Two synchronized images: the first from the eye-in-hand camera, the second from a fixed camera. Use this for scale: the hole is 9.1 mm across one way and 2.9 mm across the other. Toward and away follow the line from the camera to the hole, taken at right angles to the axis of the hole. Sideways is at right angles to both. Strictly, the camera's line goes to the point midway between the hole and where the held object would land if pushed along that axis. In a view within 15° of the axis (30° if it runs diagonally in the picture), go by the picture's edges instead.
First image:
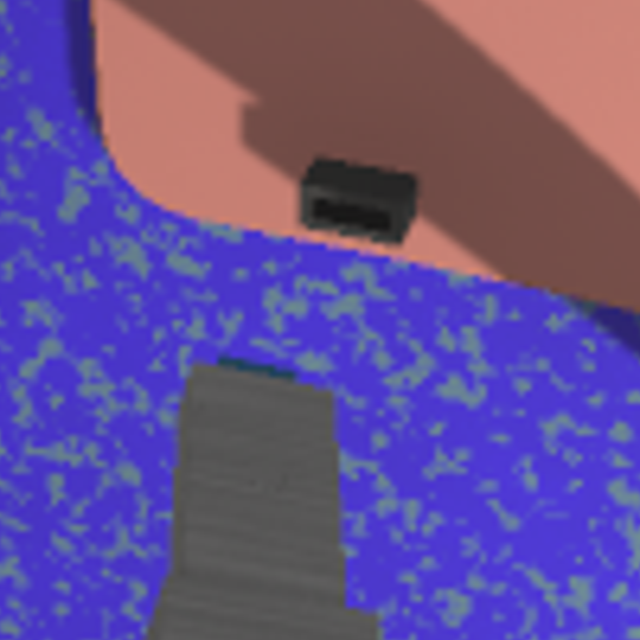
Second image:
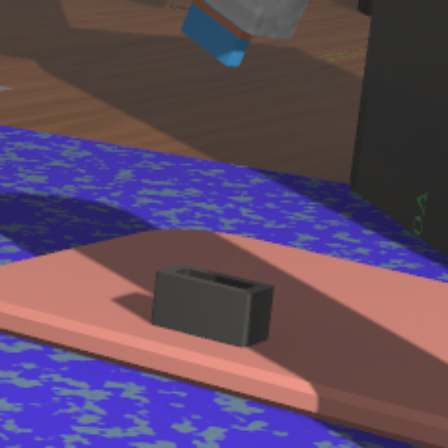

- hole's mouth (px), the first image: (350, 215)
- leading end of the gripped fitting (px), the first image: (255, 369)
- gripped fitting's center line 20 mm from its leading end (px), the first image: (255, 510)
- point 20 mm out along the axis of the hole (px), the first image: (292, 320)
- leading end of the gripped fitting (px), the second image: (208, 48)
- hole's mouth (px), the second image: (215, 278)
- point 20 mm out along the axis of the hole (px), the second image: (235, 96)
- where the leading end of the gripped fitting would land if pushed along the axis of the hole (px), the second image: (184, 278)
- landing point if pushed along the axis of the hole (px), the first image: (330, 235)
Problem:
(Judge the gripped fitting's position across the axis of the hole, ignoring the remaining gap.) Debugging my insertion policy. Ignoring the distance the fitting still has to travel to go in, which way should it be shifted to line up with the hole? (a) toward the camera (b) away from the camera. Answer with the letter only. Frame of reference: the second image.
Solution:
b
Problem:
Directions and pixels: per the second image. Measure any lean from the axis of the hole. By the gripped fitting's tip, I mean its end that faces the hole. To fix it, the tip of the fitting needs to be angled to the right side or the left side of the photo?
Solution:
It needs to be angled to the right side.
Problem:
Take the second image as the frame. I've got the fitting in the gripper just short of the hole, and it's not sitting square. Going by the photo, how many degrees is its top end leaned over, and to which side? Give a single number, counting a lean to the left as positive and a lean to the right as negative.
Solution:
-17°
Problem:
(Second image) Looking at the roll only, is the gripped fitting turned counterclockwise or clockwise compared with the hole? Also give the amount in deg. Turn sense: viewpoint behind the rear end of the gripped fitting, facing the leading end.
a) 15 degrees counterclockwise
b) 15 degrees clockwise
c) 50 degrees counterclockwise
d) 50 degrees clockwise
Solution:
b
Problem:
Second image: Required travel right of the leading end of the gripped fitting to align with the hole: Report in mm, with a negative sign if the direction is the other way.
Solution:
+3
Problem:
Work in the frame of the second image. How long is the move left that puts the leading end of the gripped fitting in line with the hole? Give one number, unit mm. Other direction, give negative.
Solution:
-3
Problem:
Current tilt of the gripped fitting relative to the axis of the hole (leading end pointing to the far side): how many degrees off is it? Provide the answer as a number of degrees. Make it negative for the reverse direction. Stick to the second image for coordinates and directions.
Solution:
+9
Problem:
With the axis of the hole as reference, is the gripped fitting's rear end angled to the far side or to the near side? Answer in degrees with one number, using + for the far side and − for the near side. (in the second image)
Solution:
-9
